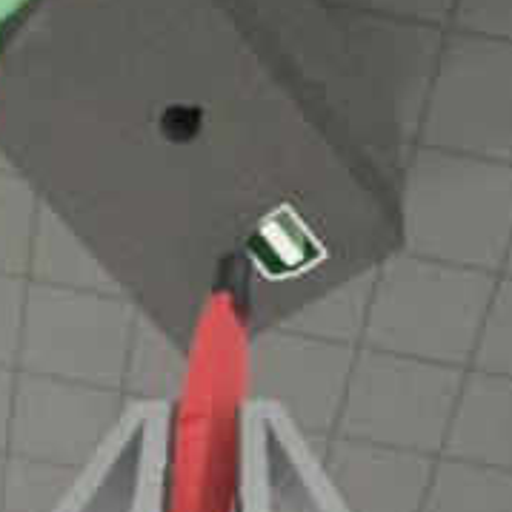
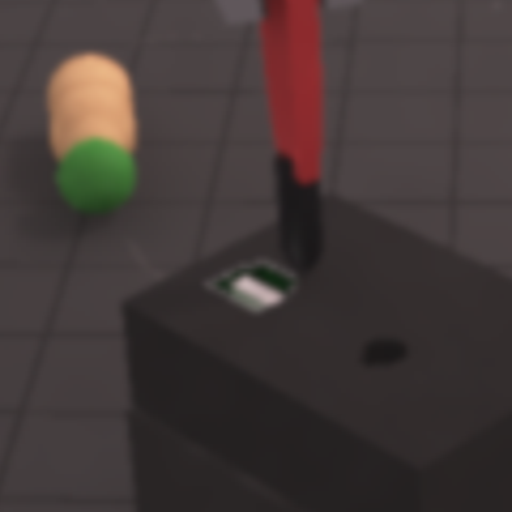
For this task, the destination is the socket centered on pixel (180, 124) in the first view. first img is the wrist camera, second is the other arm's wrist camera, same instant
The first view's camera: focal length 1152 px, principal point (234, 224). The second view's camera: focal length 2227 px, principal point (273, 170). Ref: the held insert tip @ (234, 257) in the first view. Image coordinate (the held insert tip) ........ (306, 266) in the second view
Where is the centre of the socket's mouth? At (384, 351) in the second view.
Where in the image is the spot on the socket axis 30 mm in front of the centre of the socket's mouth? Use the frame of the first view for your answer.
(142, 233)

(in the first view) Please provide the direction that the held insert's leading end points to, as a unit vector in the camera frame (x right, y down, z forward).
[0.07, -0.48, 0.87]

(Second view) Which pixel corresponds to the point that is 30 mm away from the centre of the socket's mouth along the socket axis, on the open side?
(377, 113)

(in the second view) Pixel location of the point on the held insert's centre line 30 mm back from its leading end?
(290, 34)

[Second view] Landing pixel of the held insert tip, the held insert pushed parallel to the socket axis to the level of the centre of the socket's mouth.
(306, 273)

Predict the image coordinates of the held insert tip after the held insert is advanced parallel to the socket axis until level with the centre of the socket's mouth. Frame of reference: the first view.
(234, 254)

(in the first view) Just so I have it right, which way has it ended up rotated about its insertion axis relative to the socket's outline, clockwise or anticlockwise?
Clockwise

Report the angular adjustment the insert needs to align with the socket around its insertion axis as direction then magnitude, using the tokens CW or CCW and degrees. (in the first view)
CCW 14

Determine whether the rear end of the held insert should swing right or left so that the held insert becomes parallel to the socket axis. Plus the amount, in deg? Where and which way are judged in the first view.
Left, 1°

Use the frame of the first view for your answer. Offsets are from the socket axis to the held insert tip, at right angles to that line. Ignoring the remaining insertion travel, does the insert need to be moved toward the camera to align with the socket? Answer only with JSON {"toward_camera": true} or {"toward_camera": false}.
{"toward_camera": true}

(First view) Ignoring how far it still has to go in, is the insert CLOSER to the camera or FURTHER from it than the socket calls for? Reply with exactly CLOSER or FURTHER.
FURTHER

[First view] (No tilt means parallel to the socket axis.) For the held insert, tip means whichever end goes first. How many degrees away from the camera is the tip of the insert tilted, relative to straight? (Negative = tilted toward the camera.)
-2°

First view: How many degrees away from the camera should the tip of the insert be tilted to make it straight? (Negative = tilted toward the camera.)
2°

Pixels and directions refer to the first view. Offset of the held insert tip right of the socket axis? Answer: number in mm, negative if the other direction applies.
11

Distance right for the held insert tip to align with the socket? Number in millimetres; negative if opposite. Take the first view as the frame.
-11

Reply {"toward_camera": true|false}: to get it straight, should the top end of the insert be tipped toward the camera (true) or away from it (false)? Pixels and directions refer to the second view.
{"toward_camera": true}

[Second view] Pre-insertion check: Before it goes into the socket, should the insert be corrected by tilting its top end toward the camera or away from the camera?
Its top end should be tilted 2° toward the camera.
